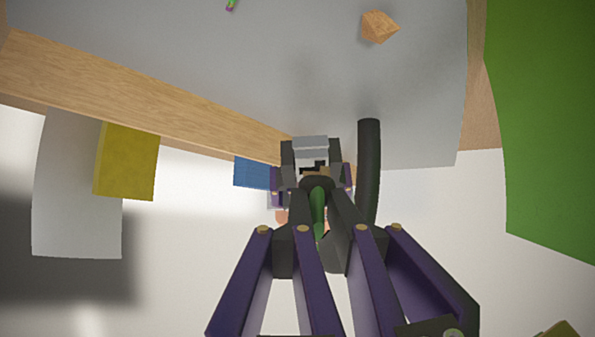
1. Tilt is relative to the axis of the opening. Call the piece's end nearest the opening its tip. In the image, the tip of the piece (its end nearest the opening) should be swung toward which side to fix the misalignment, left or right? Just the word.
left

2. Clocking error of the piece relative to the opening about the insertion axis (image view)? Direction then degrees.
CW 6 deg

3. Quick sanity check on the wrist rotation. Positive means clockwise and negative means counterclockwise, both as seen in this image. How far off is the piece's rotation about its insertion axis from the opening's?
6°

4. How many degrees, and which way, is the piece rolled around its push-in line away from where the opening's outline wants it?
6° clockwise.

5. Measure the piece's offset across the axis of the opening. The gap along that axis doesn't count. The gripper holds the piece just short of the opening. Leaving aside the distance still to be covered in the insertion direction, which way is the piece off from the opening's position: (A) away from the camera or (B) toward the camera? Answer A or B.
B

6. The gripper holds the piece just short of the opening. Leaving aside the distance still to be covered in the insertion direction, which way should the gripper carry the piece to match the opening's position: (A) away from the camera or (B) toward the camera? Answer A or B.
A

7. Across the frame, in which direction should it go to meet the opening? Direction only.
left
